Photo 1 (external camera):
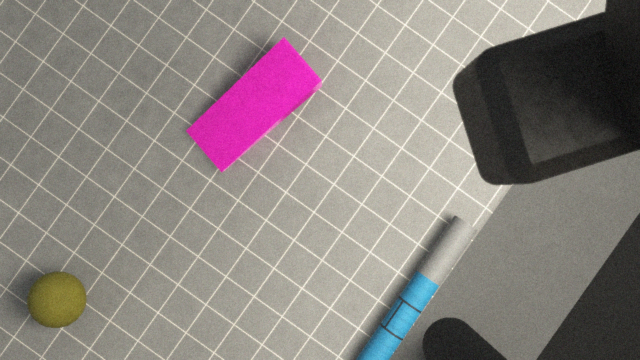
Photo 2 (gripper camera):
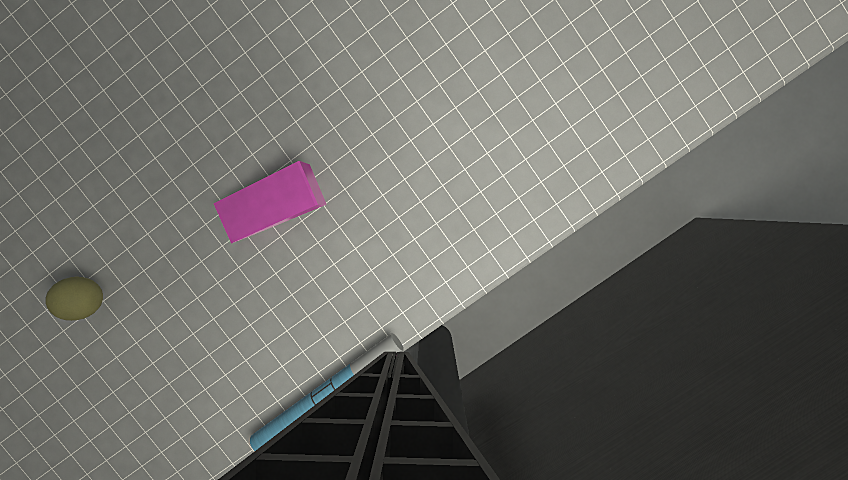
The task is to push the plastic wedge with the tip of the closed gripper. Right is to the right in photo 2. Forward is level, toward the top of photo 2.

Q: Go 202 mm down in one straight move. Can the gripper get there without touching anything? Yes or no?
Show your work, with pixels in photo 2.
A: Path of the gripper's tip: (396, 372) to (415, 274)
Height above the table: 173 mm to -29 mm
After 174 mm, a finger hits the table at (414, 271).
Answer: No
